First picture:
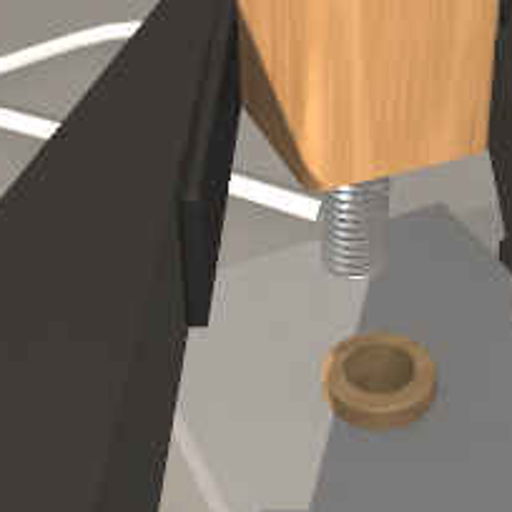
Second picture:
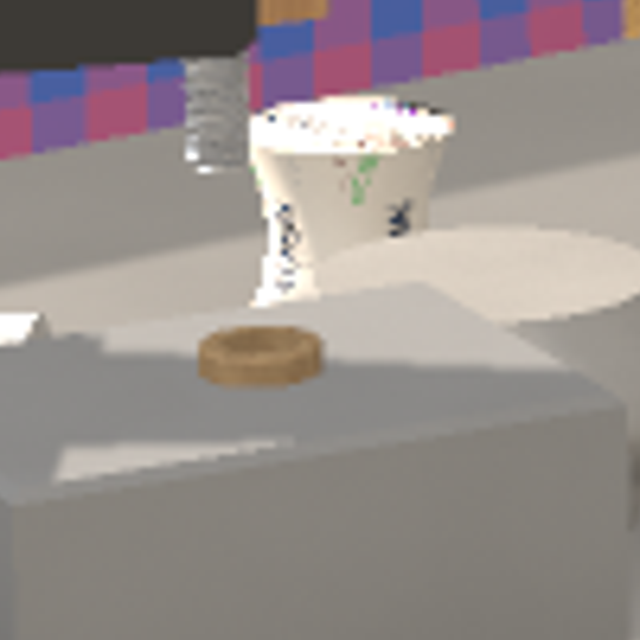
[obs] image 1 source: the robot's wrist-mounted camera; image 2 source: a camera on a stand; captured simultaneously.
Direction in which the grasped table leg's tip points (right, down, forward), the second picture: [0.02, 0.97, 0.23]
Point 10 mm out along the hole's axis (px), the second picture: [257, 261]

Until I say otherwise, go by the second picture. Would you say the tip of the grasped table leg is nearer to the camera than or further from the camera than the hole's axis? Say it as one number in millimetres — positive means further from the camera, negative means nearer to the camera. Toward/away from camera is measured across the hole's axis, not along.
+3.7
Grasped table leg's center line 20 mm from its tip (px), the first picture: [359, 117]
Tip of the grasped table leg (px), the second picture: [218, 163]
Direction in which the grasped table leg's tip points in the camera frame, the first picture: [-0.03, 0.88, 0.47]
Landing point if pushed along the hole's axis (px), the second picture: [224, 334]
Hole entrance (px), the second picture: [260, 341]
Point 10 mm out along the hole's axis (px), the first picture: [379, 308]
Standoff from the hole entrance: 21.3 mm
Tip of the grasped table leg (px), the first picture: [353, 260]

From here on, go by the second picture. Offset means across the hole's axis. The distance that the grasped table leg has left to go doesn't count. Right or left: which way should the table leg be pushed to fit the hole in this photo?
It should be pushed to the right.

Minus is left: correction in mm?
4.3 mm
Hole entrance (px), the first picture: [379, 367]
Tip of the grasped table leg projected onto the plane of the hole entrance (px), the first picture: [354, 393]
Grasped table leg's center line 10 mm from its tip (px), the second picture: [216, 83]

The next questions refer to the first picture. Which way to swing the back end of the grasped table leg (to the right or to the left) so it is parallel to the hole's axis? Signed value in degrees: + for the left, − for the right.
+2.0

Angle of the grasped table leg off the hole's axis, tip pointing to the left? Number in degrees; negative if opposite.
+2.0
